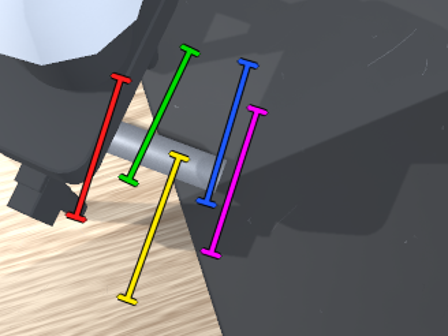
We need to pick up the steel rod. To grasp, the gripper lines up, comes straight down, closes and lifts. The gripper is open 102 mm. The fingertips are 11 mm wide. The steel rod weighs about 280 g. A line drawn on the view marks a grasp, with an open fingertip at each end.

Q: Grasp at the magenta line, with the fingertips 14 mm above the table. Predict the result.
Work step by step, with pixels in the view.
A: Open fingertips: (210, 253) and (257, 110)
Way in: clear.
Between the pads: nothing. They close 4 mm to the side of it.
Answer: The fingers miss it, and close on air.
